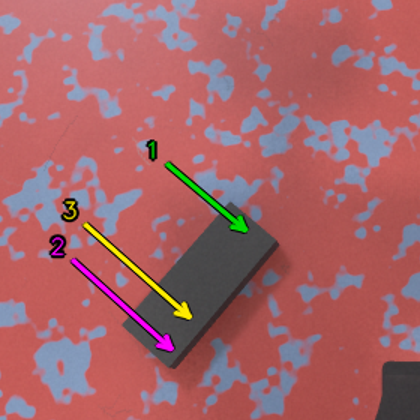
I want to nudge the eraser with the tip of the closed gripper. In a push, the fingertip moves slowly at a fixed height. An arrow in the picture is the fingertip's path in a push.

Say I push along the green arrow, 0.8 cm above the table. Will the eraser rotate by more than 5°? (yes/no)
yes
